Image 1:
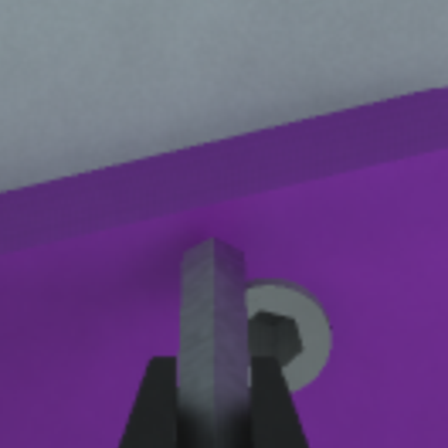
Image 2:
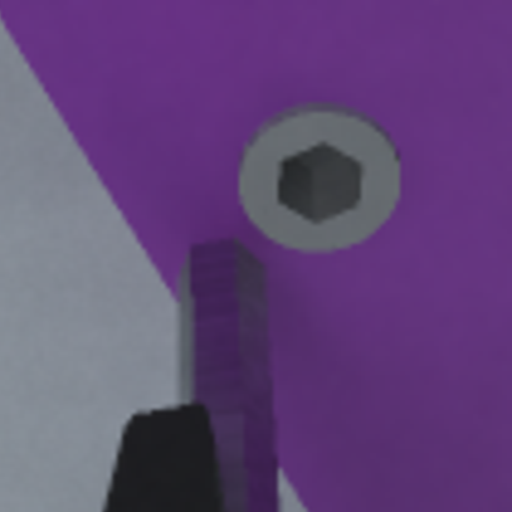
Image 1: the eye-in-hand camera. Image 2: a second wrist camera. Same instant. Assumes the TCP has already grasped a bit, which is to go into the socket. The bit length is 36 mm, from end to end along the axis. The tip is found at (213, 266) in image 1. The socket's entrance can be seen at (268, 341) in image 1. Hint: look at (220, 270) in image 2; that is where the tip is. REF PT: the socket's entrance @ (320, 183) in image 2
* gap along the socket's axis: 1.0 mm
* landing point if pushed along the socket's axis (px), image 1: (213, 261)

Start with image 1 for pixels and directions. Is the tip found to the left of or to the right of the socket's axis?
left

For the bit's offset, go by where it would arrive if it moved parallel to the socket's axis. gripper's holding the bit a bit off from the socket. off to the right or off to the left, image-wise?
to the left

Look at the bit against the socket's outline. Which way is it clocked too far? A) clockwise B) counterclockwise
A
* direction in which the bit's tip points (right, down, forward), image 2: [-0.04, -0.56, 0.83]
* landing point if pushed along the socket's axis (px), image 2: (220, 262)

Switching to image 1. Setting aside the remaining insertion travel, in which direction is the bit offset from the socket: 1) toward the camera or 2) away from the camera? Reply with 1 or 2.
1

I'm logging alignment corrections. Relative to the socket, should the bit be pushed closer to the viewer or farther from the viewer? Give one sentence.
It should be pushed farther from the viewer.

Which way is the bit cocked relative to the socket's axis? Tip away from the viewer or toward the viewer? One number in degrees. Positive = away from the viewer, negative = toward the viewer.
0
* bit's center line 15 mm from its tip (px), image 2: (224, 381)
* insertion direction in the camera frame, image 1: [0.00, -0.25, 0.97]
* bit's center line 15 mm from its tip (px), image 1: (213, 353)
